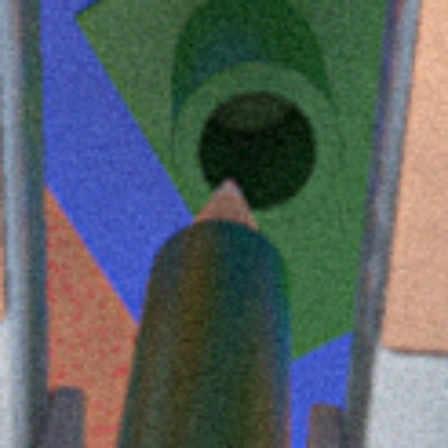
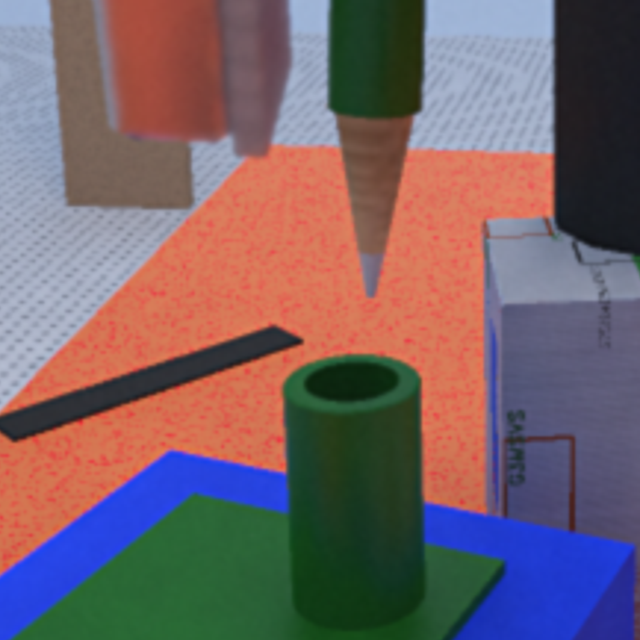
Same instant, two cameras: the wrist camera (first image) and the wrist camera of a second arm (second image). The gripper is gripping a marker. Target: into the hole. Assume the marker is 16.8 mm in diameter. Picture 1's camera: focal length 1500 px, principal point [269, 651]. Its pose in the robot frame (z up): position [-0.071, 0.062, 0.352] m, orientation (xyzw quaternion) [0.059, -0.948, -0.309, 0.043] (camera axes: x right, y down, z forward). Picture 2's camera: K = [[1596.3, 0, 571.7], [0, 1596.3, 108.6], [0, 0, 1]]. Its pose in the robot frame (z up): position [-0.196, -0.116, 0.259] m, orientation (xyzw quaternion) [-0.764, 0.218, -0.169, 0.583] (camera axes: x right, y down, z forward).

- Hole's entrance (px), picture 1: [257, 152]
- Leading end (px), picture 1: [229, 187]
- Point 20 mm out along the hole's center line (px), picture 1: [263, 200]
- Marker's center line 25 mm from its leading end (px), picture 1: [222, 256]
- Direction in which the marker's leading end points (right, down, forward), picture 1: [0.01, -0.59, 0.81]
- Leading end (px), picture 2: [370, 296]
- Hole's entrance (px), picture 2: [351, 381]
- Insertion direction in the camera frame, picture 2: [0.00, 0.96, 0.26]
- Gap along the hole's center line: 15 mm
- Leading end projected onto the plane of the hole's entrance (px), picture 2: [373, 375]
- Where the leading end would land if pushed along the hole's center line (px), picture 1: [226, 150]
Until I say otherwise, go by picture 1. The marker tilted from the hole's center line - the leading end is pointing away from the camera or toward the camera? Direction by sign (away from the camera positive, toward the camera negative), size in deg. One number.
1
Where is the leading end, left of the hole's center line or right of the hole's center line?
Left
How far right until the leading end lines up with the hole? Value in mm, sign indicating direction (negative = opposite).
4
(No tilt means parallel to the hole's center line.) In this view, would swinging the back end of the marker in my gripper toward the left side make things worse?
Yes
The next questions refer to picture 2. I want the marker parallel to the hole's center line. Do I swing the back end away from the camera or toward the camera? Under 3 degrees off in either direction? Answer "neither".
neither
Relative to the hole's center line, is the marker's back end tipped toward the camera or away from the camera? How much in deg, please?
1 degree away
